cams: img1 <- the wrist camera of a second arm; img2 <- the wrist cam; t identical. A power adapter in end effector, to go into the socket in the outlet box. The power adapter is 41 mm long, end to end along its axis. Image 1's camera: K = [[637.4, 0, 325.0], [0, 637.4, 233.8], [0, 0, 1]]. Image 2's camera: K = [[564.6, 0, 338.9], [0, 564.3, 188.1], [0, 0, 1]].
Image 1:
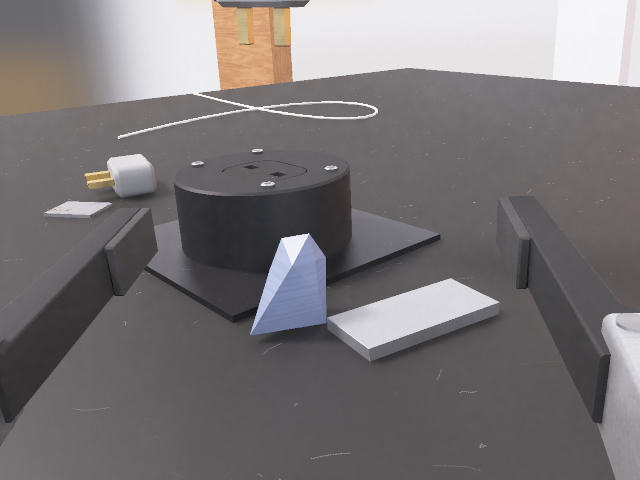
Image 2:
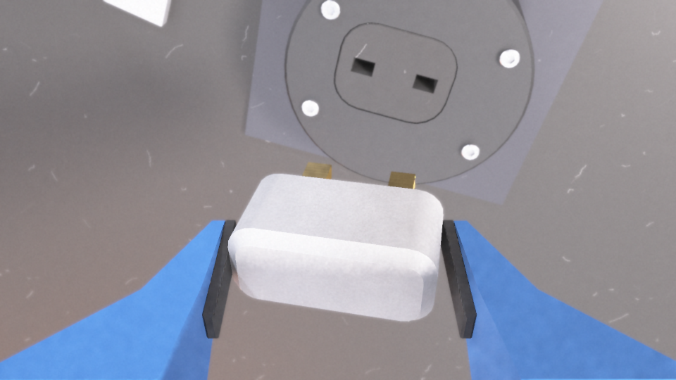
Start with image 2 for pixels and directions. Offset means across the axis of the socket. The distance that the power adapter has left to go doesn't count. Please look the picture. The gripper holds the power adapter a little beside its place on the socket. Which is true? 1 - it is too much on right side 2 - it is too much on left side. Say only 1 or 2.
2
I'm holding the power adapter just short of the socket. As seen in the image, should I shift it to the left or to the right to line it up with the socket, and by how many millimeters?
To the right, 3.1 mm
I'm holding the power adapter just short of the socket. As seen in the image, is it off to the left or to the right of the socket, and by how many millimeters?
To the left, 3.1 mm
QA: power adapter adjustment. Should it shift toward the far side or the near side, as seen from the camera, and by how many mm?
Near side, 3.3 mm
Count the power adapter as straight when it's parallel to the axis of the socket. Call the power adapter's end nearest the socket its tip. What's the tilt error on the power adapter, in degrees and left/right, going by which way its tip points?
2° right
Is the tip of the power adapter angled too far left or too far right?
Too far right
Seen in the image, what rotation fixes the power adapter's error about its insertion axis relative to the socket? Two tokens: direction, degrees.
clockwise 12
